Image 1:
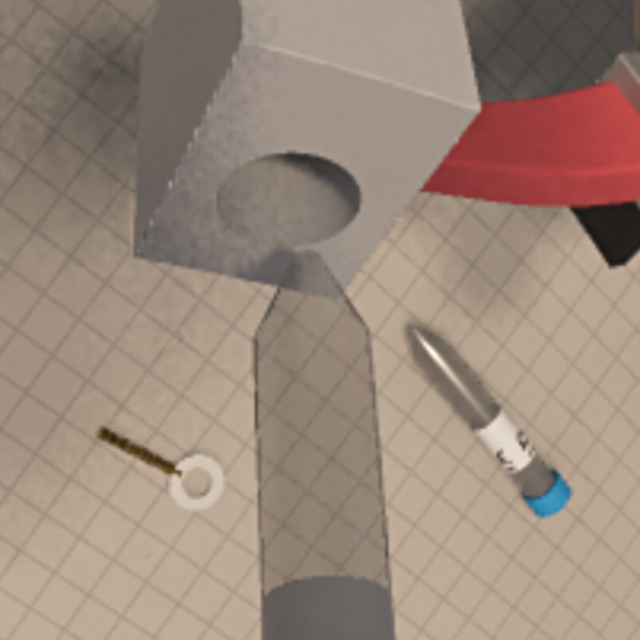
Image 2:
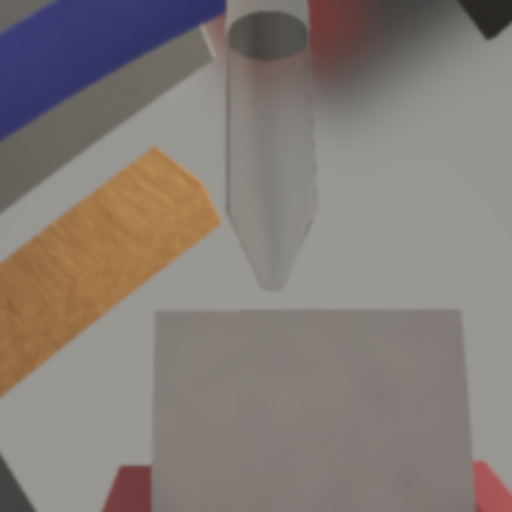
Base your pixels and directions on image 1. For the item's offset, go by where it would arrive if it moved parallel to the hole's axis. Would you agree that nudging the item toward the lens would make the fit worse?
No

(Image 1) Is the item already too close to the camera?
No

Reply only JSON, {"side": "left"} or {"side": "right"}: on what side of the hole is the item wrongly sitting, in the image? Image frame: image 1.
{"side": "right"}

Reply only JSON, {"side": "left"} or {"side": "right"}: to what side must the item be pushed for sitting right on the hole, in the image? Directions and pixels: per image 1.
{"side": "left"}
